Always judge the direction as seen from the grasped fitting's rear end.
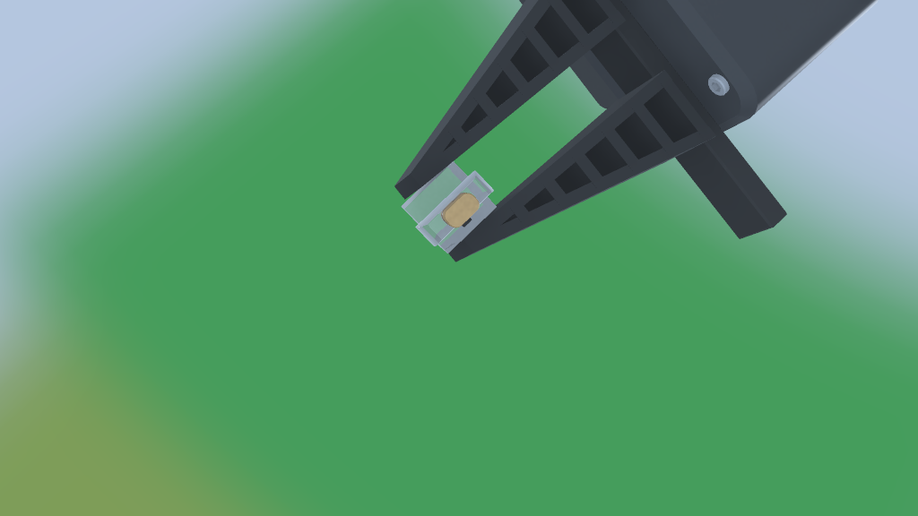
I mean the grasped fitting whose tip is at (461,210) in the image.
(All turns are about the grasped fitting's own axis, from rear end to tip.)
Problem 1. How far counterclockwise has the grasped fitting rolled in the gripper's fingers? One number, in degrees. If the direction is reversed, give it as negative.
-4.9
